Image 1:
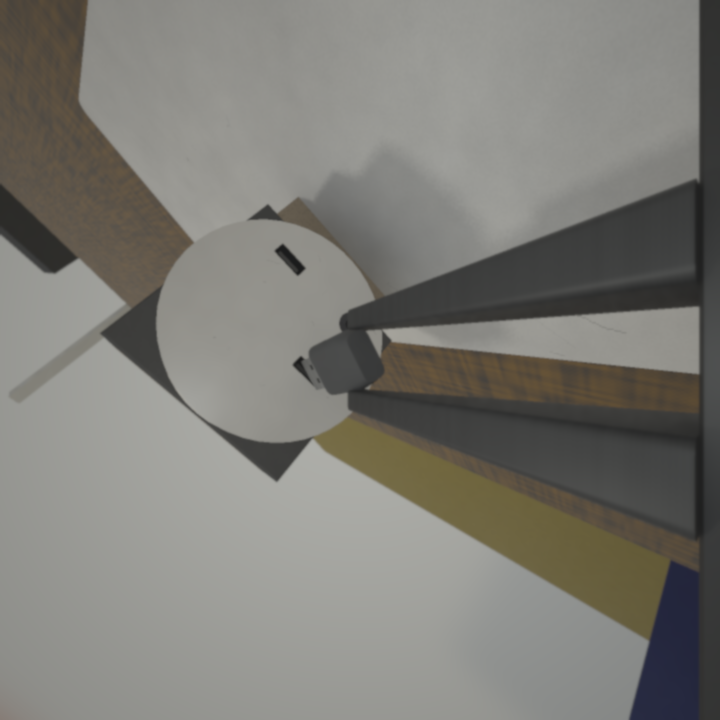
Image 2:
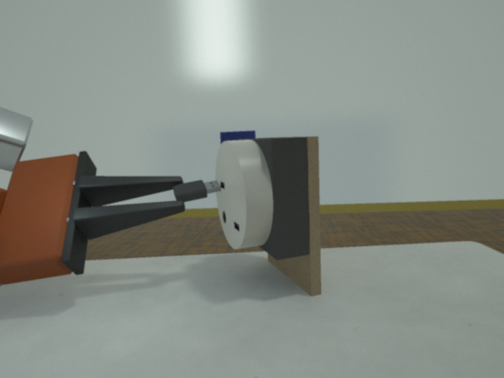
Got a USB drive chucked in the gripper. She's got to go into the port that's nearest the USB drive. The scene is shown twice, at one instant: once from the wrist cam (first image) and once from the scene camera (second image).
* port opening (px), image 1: [308, 371]
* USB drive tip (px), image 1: [313, 373]
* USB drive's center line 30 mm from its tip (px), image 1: [355, 359]
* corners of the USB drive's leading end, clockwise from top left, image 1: [300, 361], [310, 356], [325, 384], [316, 390]
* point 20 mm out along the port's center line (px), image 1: [328, 366]
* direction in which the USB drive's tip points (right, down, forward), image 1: [-0.53, 0.17, 0.83]
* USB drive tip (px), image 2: [219, 185]
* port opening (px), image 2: [222, 185]
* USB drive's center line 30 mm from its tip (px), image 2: [182, 192]
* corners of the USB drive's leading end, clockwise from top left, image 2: [216, 179], [220, 186], [221, 191], [217, 184]
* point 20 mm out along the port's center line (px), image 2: [198, 187]
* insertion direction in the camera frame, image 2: [0.94, -0.09, 0.33]
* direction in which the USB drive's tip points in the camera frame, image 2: [0.94, -0.20, 0.28]
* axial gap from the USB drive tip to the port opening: 2.6 mm
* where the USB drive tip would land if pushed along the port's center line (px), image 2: [222, 185]
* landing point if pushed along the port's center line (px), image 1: [311, 373]
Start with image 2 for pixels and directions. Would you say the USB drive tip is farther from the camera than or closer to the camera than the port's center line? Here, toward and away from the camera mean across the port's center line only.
farther
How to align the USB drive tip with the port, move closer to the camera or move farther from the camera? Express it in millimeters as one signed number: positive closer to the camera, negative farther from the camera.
1.3
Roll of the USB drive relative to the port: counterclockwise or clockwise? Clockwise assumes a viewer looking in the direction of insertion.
clockwise
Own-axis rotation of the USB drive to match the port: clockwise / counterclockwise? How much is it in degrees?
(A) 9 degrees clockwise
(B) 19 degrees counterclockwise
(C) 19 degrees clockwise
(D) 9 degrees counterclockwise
B
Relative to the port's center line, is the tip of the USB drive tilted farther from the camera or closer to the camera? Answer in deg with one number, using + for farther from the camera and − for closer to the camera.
-2
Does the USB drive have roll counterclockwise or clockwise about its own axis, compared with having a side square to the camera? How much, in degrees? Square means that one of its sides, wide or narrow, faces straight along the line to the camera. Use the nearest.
Hard to tell from this view: somewhere between 34 degrees clockwise and 1 degree clockwise. A closer look or another angle would help.
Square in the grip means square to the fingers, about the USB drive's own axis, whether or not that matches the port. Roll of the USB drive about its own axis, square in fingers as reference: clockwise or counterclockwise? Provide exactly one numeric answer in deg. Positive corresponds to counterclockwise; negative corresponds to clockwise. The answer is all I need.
26
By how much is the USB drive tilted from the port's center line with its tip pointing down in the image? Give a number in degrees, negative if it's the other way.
-6
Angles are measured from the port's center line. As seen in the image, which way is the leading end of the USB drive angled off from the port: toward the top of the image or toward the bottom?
top
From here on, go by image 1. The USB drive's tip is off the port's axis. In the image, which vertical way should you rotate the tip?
Up
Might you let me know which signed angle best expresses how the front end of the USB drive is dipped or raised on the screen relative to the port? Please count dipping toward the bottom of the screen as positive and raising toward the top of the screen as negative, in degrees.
+2°
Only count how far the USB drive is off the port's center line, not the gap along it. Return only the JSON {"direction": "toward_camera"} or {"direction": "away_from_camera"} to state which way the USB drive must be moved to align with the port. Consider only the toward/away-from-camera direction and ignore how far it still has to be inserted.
{"direction": "toward_camera"}
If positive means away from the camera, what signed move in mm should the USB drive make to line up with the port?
-0.8 mm
